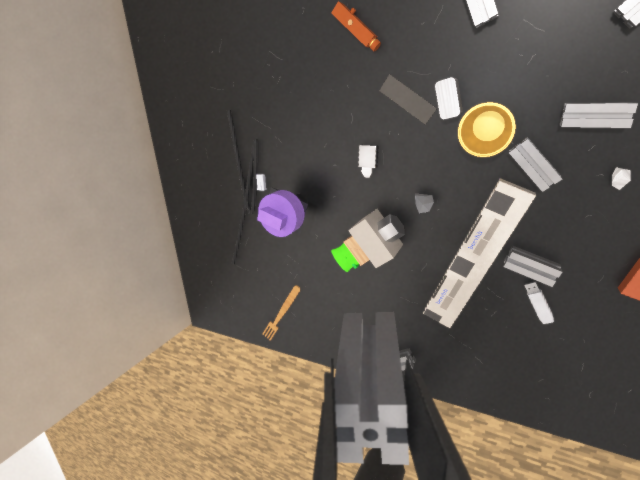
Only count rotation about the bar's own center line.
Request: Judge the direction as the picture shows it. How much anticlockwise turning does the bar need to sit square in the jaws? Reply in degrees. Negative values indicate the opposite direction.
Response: -7
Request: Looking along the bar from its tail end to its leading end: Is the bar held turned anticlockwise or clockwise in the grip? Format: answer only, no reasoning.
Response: anticlockwise
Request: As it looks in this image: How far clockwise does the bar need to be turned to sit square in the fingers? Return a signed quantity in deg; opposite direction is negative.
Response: 7
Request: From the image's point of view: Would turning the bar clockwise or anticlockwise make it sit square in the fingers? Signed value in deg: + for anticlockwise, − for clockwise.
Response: -7
